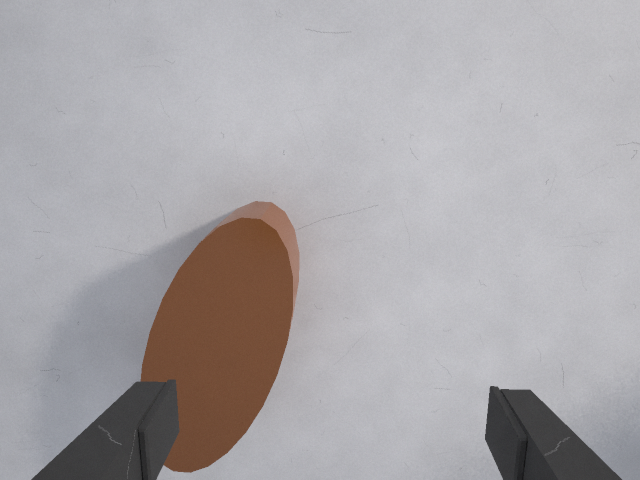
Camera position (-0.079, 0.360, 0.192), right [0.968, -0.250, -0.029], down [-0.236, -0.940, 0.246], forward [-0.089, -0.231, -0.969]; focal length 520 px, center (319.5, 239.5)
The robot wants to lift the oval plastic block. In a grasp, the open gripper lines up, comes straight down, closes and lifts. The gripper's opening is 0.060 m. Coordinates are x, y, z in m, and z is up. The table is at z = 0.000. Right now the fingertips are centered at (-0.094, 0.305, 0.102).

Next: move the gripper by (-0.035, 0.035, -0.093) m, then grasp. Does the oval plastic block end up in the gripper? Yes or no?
No

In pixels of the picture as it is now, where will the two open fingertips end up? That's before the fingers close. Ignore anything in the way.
(132, 197) and (299, 199)

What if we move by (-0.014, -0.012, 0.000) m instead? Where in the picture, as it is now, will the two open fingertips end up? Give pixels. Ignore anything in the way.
(133, 472) and (429, 479)
